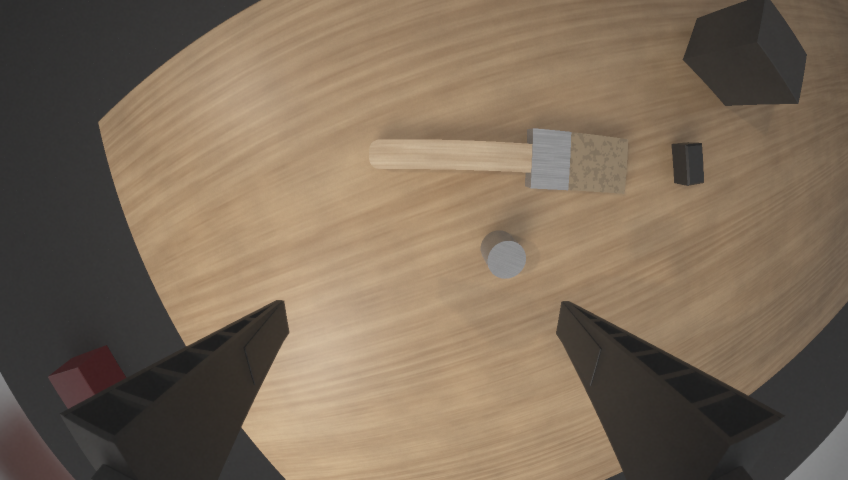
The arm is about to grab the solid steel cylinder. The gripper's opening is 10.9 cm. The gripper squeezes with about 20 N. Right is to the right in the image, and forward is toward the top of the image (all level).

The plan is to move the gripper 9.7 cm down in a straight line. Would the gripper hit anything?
Yes.
